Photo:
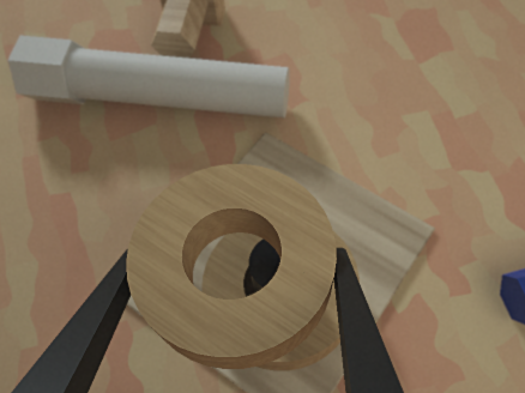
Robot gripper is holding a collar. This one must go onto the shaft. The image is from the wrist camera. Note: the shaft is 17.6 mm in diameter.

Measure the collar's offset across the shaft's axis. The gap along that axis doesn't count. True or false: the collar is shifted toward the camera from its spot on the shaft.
True

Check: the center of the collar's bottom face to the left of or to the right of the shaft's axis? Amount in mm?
Left, 12 mm

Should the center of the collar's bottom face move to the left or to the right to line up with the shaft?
Right

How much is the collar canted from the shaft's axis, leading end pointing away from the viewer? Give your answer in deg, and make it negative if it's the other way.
0

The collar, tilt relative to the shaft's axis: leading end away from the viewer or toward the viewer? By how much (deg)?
0°
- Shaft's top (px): [279, 262]
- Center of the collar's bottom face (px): [238, 273]
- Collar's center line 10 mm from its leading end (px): [233, 258]
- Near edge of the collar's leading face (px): [252, 367]
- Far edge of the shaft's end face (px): [274, 234]
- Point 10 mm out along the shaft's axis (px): [278, 247]
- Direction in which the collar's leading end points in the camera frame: [0.00, 0.44, 0.90]
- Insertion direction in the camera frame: [0.00, 0.44, 0.90]
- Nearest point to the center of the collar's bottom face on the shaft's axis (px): [278, 248]
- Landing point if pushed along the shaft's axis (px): [241, 285]
